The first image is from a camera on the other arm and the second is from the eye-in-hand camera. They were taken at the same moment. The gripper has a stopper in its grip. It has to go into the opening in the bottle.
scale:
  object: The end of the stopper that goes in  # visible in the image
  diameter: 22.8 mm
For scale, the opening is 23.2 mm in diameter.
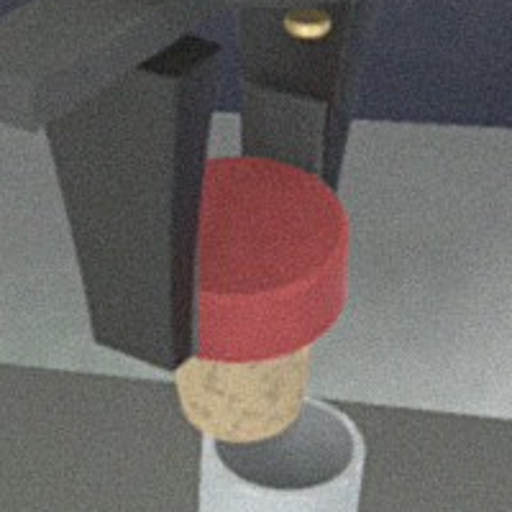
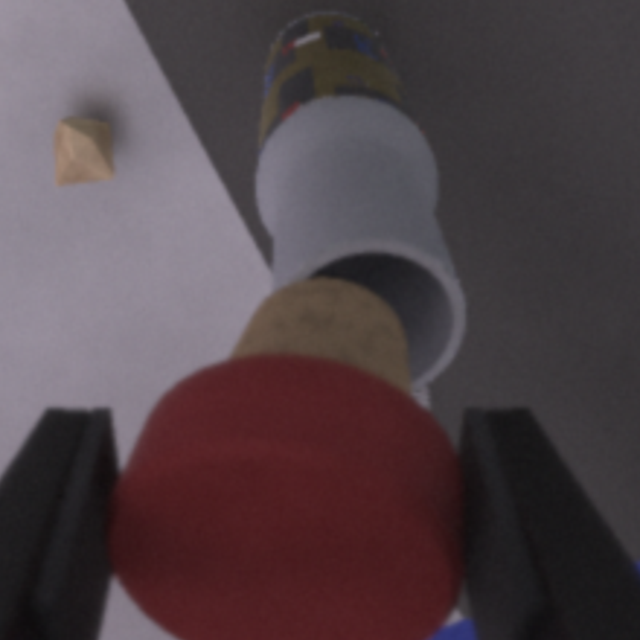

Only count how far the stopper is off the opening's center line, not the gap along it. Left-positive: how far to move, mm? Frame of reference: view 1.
-7.4 mm

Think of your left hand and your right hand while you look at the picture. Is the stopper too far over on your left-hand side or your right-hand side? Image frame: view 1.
It's too far over on the left-hand side.

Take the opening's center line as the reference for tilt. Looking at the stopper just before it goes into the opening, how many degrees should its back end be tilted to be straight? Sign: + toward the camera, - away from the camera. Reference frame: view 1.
-8.1°

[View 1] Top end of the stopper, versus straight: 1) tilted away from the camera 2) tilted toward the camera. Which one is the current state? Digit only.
2

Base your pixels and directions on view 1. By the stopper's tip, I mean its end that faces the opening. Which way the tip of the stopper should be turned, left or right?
It should be turned to the left.

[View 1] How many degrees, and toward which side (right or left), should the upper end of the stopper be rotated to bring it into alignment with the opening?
3.6° to the right

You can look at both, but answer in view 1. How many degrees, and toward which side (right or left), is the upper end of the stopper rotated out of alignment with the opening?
3.6° to the left

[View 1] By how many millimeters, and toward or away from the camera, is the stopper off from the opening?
3.4 mm toward the camera.

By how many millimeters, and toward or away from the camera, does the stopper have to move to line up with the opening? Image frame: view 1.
3.4 mm away from the camera.

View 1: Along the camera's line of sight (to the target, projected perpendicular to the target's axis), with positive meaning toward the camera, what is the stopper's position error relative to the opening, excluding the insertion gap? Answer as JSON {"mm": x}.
{"mm": 3.4}
